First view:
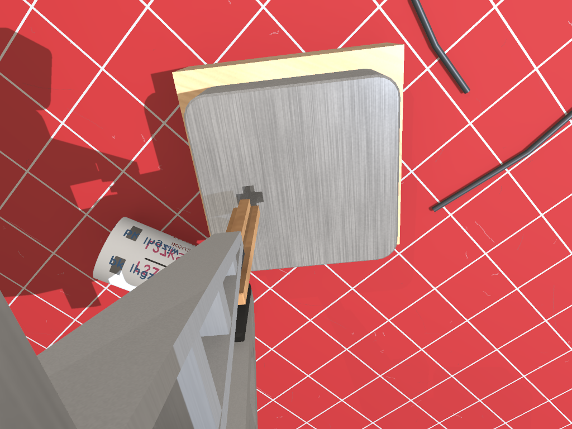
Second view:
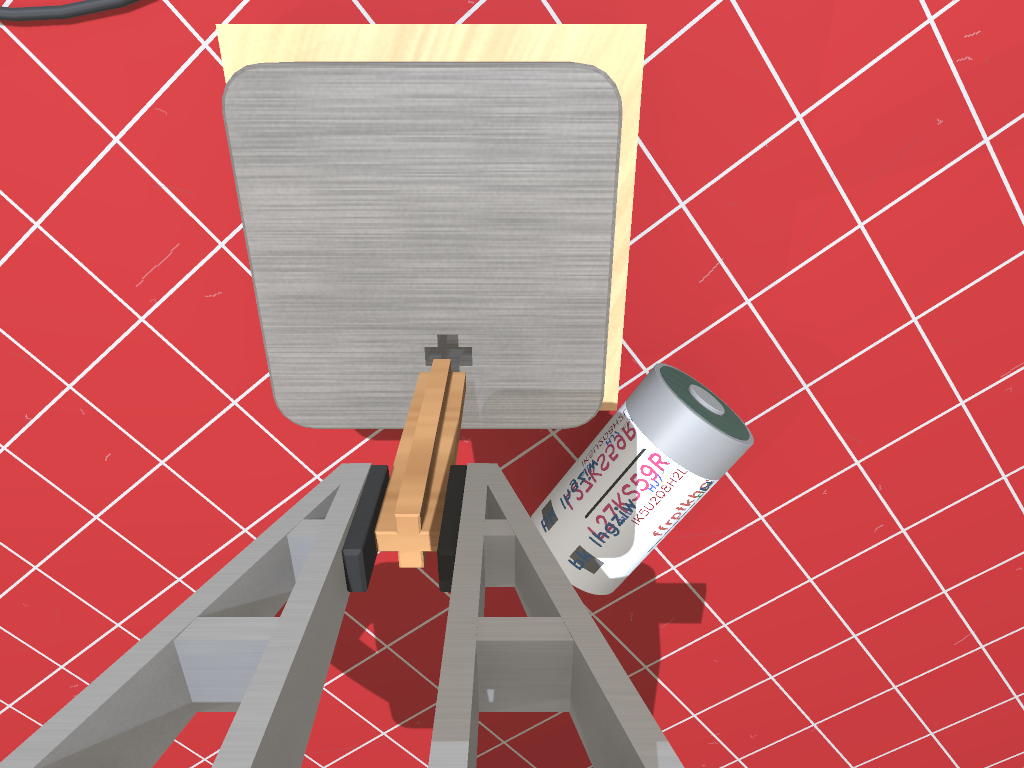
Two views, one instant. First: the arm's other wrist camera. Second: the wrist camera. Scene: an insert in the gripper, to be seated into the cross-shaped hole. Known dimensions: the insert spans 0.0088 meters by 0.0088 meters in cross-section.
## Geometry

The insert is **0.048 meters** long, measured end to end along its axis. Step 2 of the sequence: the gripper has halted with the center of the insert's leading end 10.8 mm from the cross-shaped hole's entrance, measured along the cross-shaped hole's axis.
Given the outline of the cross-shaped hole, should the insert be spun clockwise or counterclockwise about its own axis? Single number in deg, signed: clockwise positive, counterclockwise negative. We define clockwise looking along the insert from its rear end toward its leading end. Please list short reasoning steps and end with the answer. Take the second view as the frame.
Across its leading end, its midline runs from [420, 379] to [466, 379]
Matched to the cross-shaped hole, that would run from [420, 379] to [466, 379]
So it's rolled about 0°
So: 0
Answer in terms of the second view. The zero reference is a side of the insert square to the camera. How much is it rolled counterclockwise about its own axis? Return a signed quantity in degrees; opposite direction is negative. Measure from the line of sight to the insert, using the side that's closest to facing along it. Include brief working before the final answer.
Across its leading end, its midline runs from [420, 379] to [466, 379]
Square to the camera, that would run from [420, 374] to [465, 383]
So it's rolled about 13° counterclockwise
So: 13
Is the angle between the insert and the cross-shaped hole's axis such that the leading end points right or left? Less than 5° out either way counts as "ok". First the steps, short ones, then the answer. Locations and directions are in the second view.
Leading end at [443, 379]
30 mm back along its center line: [425, 464]
If it were straight, that would be at [424, 463]
The difference has a component of 0.8 px right
At about 6.52 px/mm, that's 0.8 / 6.52 = 0.1 mm
Its rear end leans asin(0.1 / 30) = 0° that way
So: ok
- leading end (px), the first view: [246, 210]
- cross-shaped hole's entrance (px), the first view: [249, 198]
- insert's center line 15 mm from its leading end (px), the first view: [241, 231]
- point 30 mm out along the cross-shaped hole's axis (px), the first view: [240, 238]
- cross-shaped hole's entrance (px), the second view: [448, 356]
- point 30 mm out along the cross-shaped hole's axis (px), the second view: [432, 428]
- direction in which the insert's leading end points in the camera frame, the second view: [0.00, -0.44, 0.90]
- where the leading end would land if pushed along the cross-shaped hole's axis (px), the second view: [448, 356]
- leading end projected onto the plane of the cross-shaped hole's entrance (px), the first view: [249, 198]
